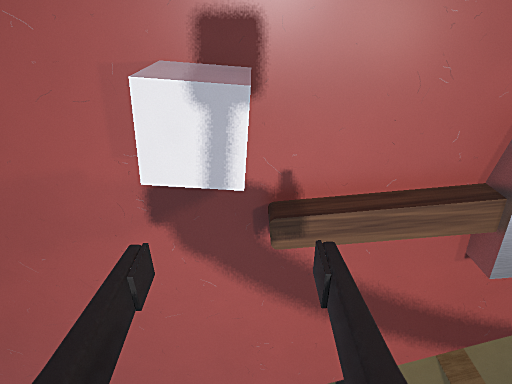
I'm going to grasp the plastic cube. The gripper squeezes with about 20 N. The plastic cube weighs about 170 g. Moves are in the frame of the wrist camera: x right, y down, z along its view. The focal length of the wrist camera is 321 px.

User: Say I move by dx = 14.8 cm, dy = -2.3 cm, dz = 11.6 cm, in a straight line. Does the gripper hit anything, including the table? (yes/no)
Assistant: yes

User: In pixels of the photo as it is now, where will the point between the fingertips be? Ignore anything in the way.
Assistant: (429, 198)

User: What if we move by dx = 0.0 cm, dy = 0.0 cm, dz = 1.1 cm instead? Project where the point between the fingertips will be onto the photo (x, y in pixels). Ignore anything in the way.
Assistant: (234, 252)

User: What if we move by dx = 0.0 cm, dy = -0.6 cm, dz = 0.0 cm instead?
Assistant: (233, 244)

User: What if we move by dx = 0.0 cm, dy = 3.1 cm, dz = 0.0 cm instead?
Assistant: (233, 328)

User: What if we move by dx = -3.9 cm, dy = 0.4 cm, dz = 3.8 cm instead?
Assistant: (167, 251)

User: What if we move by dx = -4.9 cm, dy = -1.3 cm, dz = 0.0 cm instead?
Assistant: (119, 227)

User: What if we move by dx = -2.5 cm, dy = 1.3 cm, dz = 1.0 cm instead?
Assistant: (180, 281)

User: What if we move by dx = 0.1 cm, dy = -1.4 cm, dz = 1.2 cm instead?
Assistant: (236, 223)

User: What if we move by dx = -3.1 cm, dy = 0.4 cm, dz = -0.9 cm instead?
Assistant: (154, 271)
